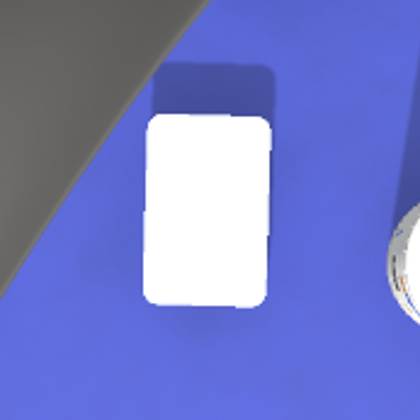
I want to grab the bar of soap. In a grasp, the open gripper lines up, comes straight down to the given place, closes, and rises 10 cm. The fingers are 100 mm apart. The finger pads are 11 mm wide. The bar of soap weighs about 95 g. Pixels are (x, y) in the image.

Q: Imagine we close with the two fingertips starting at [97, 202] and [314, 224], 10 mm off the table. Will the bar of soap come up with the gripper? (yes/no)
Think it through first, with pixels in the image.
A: Way in: clear.
The fingers overlap it by 15 mm from their tips.
Width at the pads: 56 mm
Once gripped, the pads press on it head-on.
Weight: about 95 g
Center of mass: [207, 211], 1 mm horizontally from the middle of where it's gripped
The pads can hold that.
Answer: yes
